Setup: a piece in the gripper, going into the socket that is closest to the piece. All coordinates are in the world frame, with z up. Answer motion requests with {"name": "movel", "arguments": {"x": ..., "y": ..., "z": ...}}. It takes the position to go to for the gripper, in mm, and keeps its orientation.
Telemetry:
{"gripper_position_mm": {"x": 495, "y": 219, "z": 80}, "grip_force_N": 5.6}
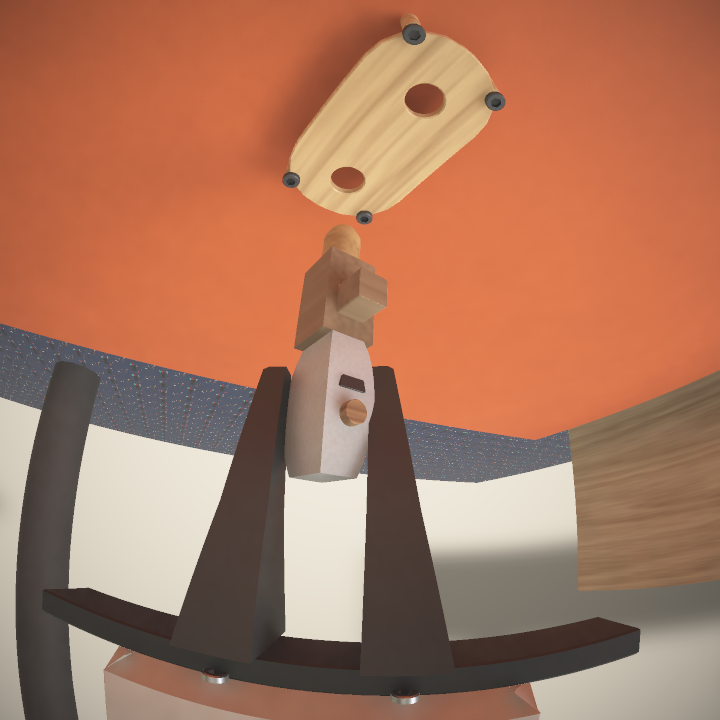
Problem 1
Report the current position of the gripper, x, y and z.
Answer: {"x": 495, "y": 219, "z": 80}
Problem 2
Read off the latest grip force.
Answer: 5.6 N
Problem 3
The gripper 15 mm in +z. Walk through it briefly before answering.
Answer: Now at {"x": 495, "y": 219, "z": 80}
Move by {"x": 0, "y": 0, "z": 15}
x: 495 + 0 = 495
y: 219 + 0 = 219
z: 80 + 15 = 95
So: {"name": "movel", "arguments": {"x": 495, "y": 219, "z": 95}}
